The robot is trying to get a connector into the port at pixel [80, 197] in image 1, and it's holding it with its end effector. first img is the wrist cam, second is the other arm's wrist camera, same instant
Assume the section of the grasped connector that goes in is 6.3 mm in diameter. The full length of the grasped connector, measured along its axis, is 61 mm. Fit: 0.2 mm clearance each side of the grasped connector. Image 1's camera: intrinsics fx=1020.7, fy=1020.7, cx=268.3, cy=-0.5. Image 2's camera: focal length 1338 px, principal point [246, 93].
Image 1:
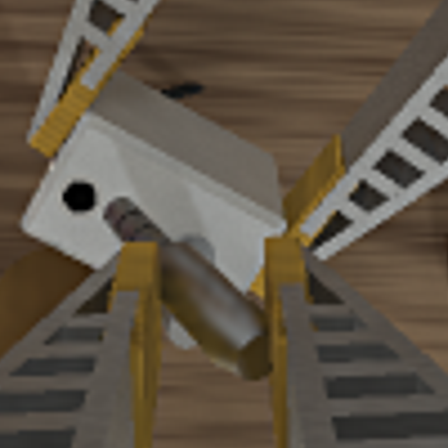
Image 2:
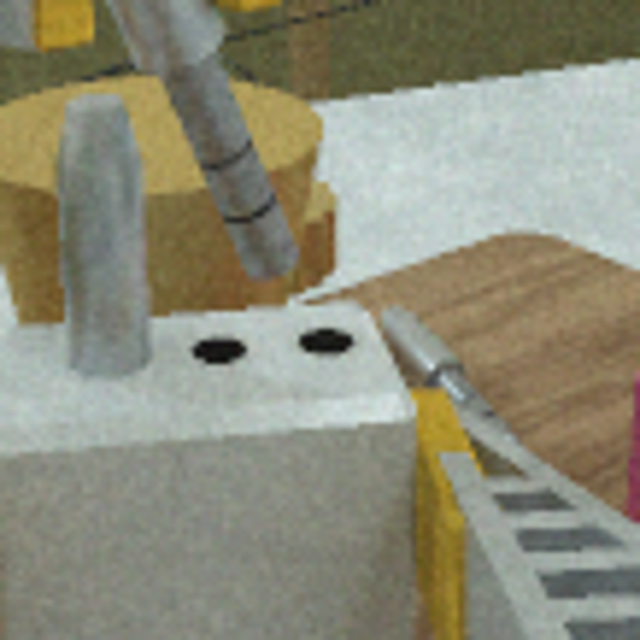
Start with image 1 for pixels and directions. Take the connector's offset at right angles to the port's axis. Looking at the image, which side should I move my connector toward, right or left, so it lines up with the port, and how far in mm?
Left, 8.0 mm
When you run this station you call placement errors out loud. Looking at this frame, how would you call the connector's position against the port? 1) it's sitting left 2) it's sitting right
2
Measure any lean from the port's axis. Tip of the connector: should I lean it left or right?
Right.
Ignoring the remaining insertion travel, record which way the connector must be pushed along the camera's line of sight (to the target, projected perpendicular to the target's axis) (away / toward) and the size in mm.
Away, 4.4 mm
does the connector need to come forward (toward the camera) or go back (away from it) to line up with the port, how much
back, 4.4 mm
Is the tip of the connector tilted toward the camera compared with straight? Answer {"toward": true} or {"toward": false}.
{"toward": false}
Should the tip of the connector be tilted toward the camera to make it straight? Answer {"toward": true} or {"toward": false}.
{"toward": true}
